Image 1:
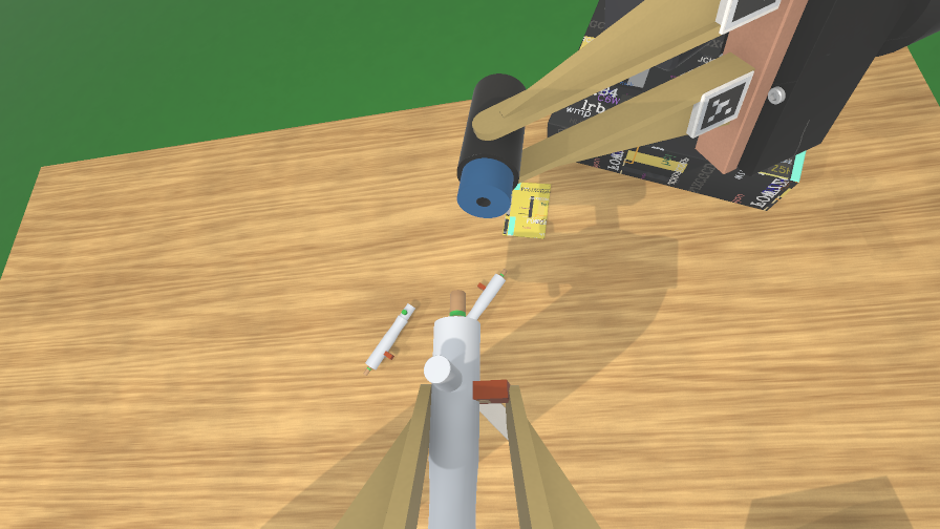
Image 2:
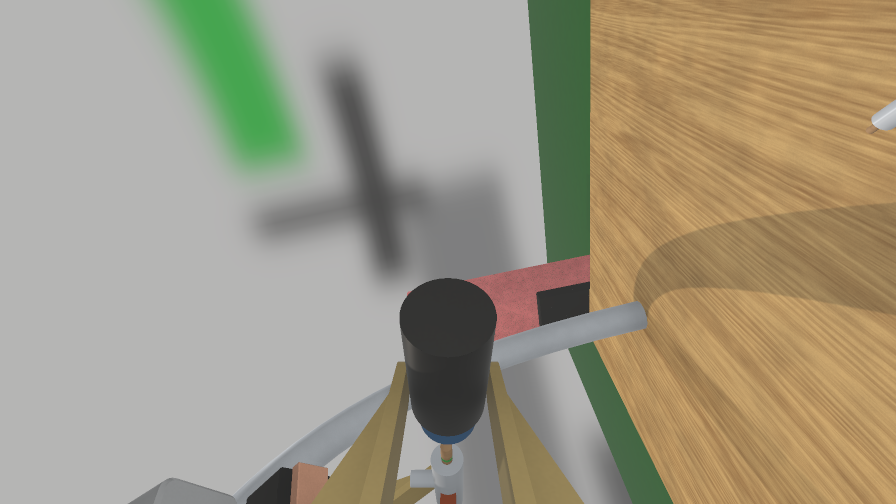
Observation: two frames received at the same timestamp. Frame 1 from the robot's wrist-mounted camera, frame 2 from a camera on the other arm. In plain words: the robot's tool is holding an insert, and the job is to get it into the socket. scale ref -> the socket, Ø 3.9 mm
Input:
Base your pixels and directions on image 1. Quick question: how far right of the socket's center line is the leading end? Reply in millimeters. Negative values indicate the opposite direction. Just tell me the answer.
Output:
-2.4

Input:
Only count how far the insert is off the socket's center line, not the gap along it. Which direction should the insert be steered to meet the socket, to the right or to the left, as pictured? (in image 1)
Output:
It should be steered to the right.

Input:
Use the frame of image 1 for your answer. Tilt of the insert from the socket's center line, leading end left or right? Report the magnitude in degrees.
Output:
left, 8°
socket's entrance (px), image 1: (483, 202)
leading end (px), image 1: (458, 293)
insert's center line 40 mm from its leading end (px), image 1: (453, 490)
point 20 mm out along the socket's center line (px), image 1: (472, 268)
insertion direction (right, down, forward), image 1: [0.15, -0.86, 0.49]
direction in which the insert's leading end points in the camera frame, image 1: [0.01, -0.87, 0.49]
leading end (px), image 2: (446, 446)
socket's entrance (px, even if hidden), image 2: (447, 414)
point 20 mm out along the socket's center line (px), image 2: (447, 445)
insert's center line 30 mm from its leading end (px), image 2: (449, 490)
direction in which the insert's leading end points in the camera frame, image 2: [-0.03, -0.81, -0.59]
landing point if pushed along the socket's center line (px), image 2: (445, 405)
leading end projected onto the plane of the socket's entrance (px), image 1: (474, 201)

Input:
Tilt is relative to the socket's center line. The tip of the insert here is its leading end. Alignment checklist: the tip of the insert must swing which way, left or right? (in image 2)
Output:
right

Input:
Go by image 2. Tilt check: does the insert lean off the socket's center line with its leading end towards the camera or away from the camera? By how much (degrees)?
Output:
away, 8°

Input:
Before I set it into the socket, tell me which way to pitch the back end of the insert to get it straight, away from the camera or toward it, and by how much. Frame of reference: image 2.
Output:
Away from the camera by 8°
